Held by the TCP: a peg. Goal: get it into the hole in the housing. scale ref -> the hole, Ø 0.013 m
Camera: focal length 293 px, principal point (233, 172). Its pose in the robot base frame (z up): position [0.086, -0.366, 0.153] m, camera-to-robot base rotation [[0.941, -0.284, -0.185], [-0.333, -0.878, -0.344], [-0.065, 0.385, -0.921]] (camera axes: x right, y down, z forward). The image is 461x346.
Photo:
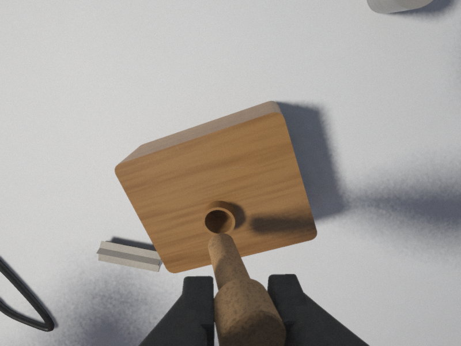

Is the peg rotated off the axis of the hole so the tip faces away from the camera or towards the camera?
Away

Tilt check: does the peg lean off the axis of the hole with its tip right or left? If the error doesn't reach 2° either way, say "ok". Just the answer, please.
Left

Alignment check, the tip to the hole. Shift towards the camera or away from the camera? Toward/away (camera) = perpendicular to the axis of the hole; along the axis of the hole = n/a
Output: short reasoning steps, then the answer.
Tip at (221, 245), hole at (218, 222)
Gap along the axis ≈ 13.7 mm
Pushed straight in, it lands at (224, 227)
Its miss has a component of 4.3 px away from the camera
Scale that way ≈ 1.82 px/mm
Offset = 4.3 / 1.82 = 2.4 mm
Final answer: Towards

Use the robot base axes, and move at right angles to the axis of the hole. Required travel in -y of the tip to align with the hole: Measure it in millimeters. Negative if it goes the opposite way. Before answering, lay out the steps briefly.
Move right ≈ -3.1 mm, along [0.87, -0.49, 0.00]
Move away from the camera ≈ -2.4 mm, along [-0.49, -0.87, 0.00]
y: -3.1 × -0.49 + -2.4 × -0.87 = 3.6 mm
Final answer: -3.6

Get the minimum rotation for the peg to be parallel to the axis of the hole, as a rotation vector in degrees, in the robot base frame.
[5, -17, 0]

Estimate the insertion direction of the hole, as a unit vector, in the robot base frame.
[0.00, 0.00, -1.00]
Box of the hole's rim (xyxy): [204, 209, 232, 233]
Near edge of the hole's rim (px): (220, 210)
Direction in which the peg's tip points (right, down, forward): [-0.19, -0.21, 0.96]
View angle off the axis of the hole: 33°
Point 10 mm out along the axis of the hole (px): (215, 234)
